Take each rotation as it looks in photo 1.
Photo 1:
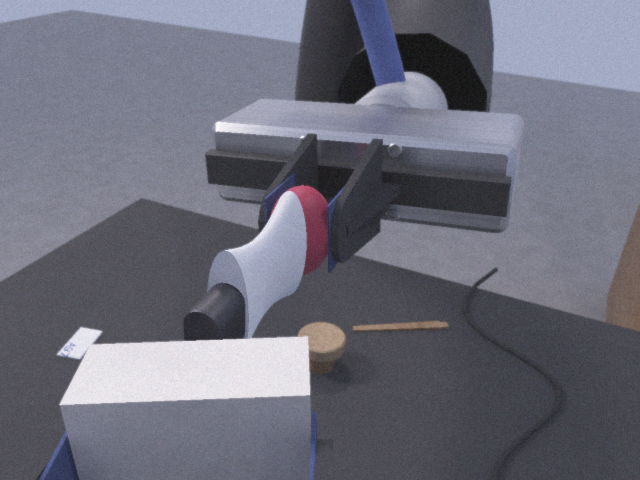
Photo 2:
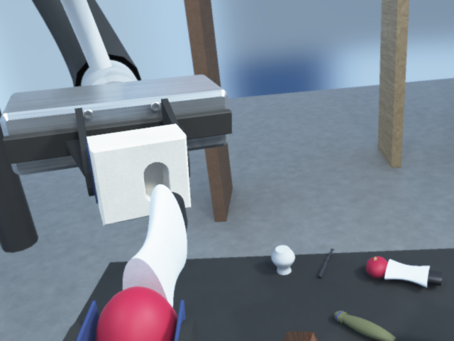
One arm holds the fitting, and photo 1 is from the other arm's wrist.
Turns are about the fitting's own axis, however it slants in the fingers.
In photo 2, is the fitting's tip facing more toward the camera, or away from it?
Away
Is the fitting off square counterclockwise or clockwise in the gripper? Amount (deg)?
Clockwise, 5 deg
